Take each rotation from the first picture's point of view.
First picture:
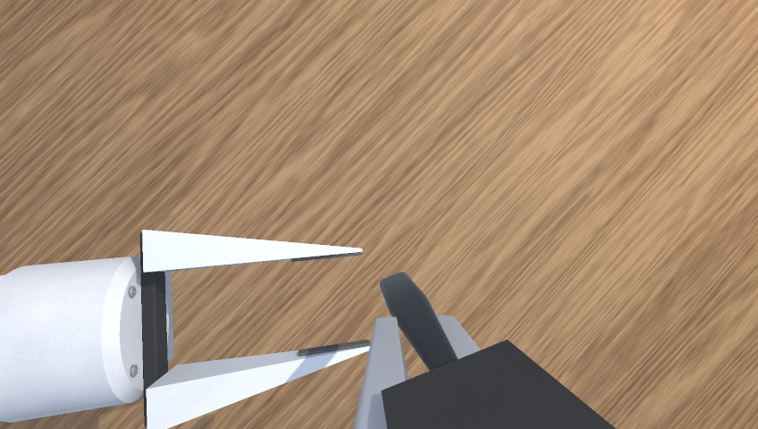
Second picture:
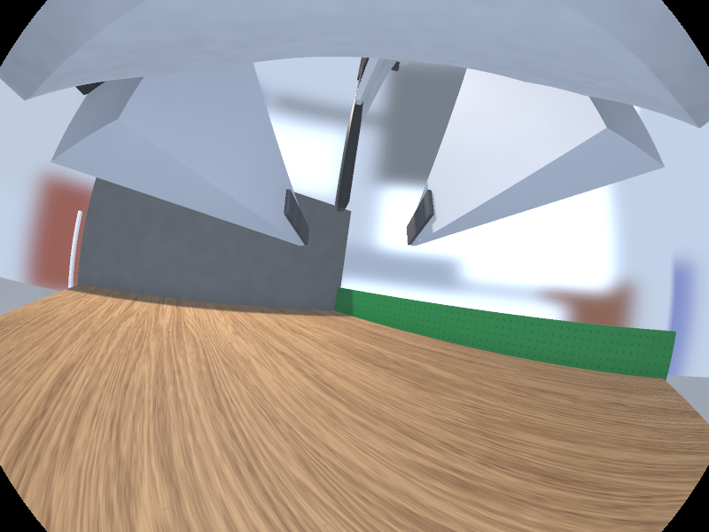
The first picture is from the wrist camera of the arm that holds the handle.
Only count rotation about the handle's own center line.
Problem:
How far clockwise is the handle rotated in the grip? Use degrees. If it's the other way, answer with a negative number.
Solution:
-19

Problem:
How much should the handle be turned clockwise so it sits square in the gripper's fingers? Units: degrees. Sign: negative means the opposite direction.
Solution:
+19
